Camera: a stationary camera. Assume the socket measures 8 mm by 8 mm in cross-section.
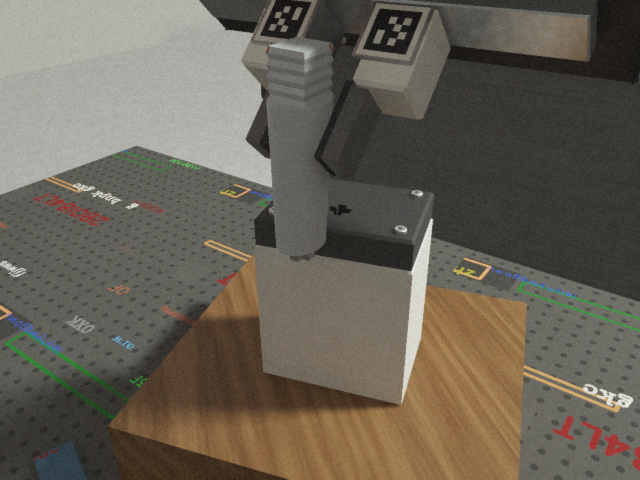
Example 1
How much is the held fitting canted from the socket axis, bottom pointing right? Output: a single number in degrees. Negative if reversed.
-1
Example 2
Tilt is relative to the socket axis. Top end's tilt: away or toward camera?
toward
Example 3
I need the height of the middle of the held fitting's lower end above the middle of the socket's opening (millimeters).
1.2 mm
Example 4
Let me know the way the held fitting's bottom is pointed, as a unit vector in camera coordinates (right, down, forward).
[-0.01, 0.85, 0.53]
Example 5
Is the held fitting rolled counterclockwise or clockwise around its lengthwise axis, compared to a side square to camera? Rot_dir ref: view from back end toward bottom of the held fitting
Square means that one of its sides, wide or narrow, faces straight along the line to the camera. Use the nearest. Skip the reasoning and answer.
Clockwise
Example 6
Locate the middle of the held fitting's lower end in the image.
[301, 255]
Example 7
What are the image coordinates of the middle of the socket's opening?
[339, 209]
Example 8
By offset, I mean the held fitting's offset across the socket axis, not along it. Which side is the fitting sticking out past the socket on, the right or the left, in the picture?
left
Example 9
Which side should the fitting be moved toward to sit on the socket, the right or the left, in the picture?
right
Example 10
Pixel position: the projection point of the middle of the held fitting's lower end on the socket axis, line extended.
[339, 206]
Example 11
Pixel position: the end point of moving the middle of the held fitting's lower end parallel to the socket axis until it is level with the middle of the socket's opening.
[301, 258]
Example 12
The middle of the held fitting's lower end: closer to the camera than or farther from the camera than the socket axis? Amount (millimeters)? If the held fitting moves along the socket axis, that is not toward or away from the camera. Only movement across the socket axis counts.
Closer, 32.4 mm
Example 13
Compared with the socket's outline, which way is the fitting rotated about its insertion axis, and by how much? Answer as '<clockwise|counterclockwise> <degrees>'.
clockwise 14
